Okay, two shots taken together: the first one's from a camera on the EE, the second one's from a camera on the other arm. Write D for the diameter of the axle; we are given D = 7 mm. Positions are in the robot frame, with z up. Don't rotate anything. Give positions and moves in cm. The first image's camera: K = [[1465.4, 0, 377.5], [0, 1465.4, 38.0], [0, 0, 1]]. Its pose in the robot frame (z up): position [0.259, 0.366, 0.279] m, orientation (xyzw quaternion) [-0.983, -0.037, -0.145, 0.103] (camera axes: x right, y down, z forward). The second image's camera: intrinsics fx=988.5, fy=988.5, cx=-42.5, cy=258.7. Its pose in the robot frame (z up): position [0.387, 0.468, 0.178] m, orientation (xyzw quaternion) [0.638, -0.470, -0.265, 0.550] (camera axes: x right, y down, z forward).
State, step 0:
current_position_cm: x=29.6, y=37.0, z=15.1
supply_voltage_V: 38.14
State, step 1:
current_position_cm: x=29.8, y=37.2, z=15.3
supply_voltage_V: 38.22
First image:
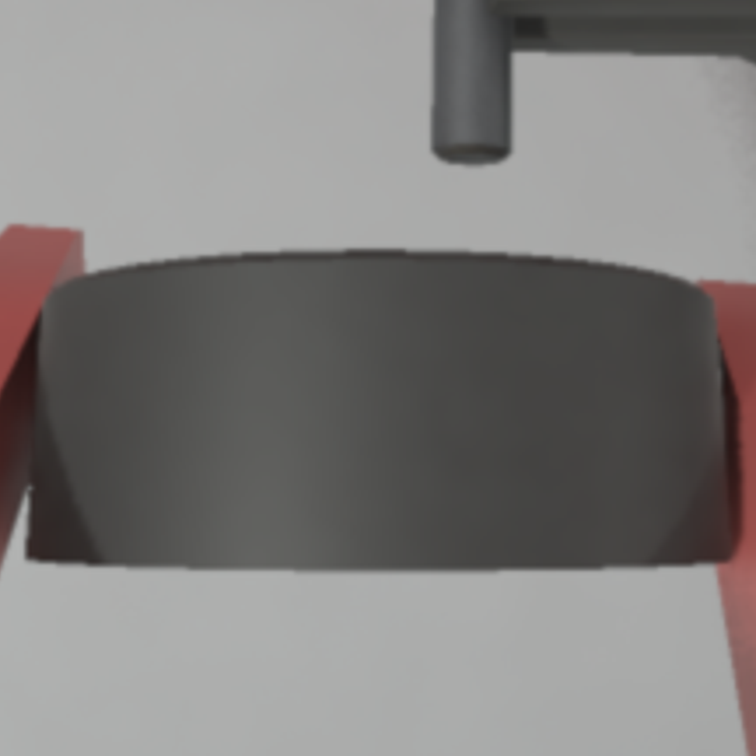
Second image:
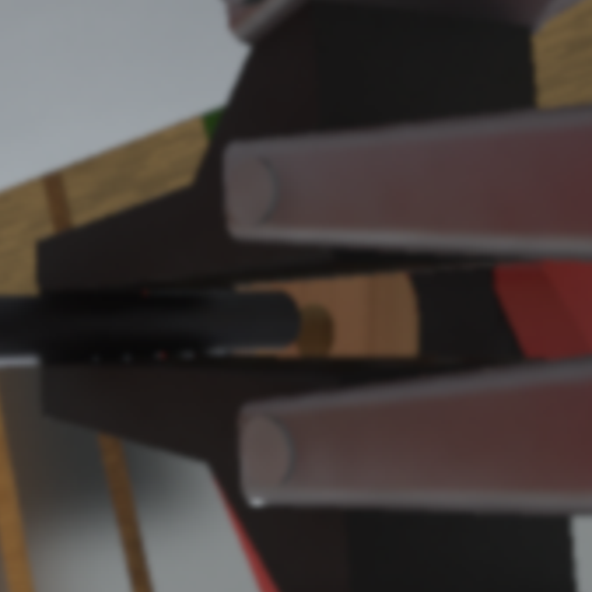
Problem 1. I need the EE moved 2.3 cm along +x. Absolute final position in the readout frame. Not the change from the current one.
x=32.1, y=37.2, z=15.3
